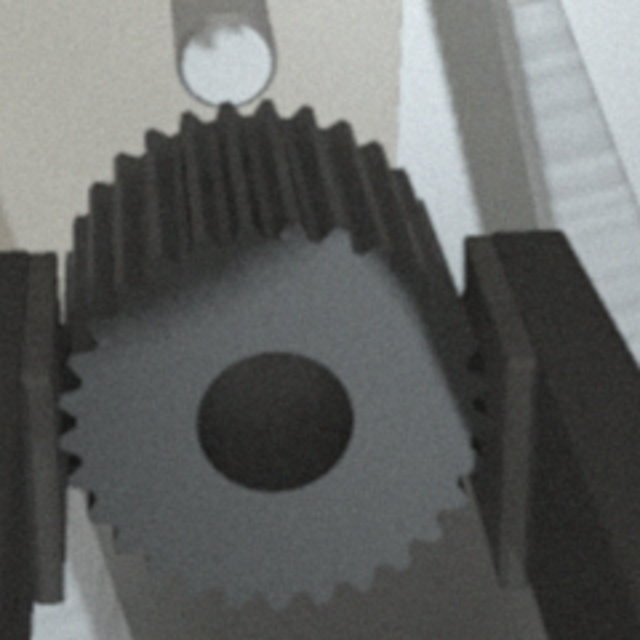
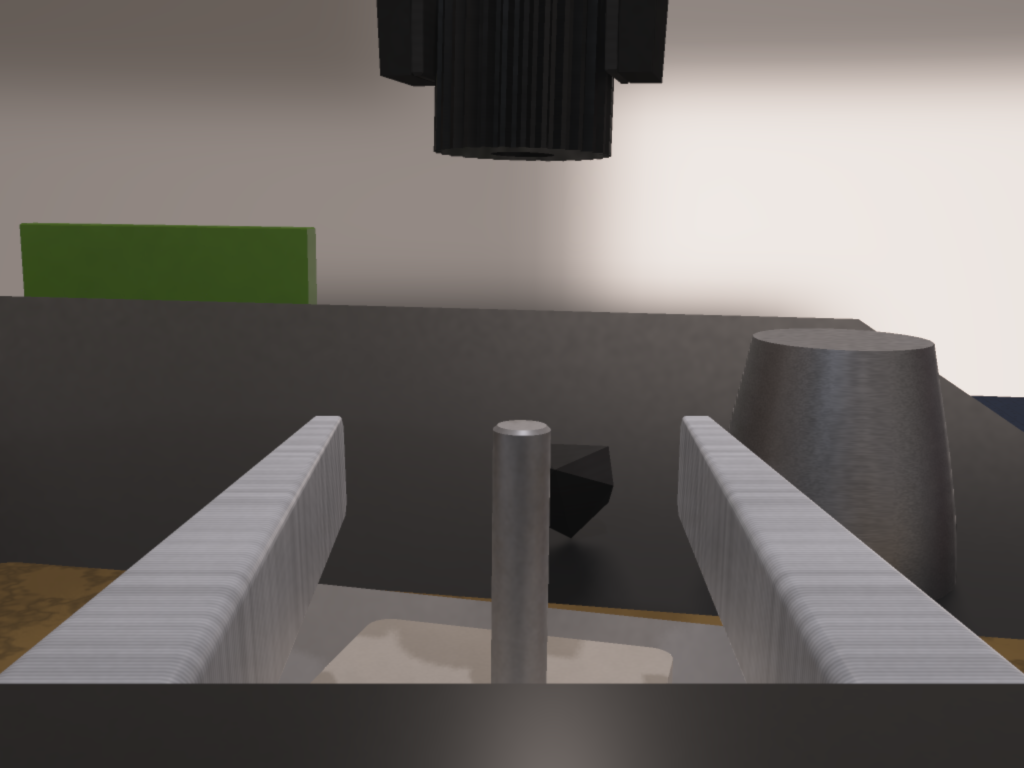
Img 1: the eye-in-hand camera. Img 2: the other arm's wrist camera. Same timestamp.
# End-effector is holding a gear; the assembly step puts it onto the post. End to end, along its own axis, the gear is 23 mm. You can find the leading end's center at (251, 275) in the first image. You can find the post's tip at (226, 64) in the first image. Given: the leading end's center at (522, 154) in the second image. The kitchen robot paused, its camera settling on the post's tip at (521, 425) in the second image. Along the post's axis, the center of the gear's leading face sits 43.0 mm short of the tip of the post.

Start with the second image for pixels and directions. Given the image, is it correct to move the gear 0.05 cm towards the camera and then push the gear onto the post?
Not yet. That move goes the wrong way. Tilt the gear's rear end 2° towards the camera, pivoting on its leading end. Move the gear 0.05 cm away from the camera. Then slide it straight on.
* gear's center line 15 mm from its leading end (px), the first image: (265, 365)
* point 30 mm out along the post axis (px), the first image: (245, 196)
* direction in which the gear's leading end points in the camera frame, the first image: [-0.01, -0.36, 0.93]
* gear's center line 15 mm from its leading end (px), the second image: (525, 54)
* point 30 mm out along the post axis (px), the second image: (524, 238)
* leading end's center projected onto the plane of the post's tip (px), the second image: (519, 425)
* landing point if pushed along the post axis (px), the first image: (223, 70)
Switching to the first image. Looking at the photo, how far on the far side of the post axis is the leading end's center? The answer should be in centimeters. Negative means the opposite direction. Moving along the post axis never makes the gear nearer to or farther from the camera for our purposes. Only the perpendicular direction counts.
0.06
